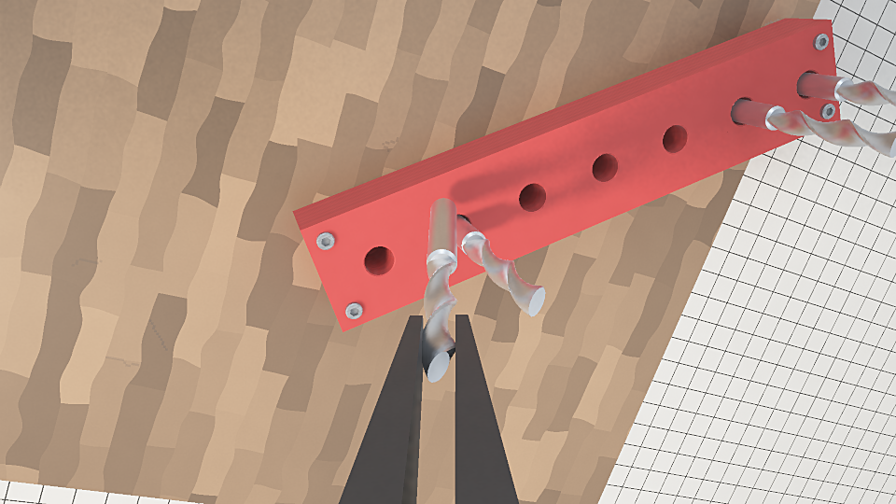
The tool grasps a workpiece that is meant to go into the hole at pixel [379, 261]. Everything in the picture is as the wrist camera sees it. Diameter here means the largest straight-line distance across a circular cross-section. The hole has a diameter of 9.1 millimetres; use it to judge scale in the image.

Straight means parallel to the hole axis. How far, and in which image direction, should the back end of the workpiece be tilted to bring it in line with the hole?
17° to the right
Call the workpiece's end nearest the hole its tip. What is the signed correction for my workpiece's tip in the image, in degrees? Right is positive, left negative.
-17°
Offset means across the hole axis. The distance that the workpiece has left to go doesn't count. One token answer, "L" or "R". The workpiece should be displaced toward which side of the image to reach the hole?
L
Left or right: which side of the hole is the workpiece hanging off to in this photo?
right
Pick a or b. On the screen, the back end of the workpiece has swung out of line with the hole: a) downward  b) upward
a
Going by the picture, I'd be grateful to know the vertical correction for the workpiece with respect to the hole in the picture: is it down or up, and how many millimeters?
Down, 17.1 mm
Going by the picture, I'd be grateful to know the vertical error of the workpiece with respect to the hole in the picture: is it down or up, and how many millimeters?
Up, 17.1 mm
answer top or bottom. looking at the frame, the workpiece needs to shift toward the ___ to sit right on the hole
bottom
